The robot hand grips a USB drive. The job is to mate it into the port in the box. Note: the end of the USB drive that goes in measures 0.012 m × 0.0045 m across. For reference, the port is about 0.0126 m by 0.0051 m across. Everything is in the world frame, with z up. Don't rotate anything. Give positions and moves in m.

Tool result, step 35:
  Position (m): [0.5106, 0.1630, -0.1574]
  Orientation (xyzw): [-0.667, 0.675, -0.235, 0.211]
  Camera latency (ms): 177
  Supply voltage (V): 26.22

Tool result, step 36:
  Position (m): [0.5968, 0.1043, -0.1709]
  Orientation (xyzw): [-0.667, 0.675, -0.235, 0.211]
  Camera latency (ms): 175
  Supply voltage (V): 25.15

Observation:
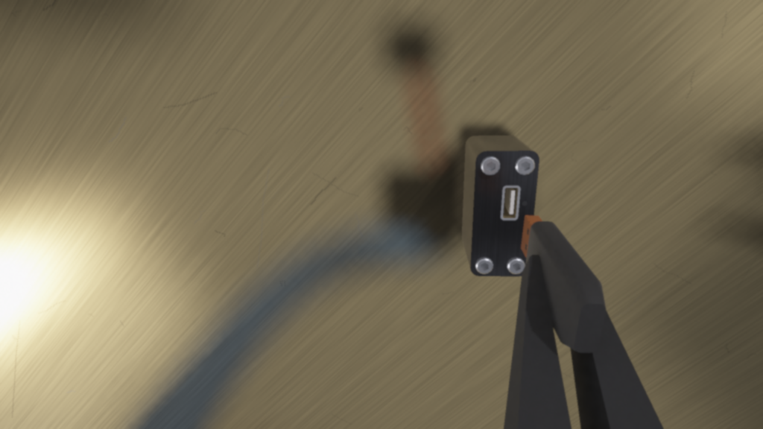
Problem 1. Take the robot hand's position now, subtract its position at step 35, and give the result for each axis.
[0.0862, -0.0587, -0.0135]
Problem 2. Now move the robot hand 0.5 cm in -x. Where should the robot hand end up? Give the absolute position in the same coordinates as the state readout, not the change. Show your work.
Now at [0.5968, 0.1043, -0.1709]
Move by [-0.0050, 0.0000, 0.0000]
x: 0.5968 - 0.0050 = 0.5918
y: 0.1043 + 0.0000 = 0.1043
z: -0.1709 + 0.0000 = -0.1709
Final answer: [0.5918, 0.1043, -0.1709]
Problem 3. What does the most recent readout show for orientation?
[-0.667, 0.675, -0.235, 0.211]
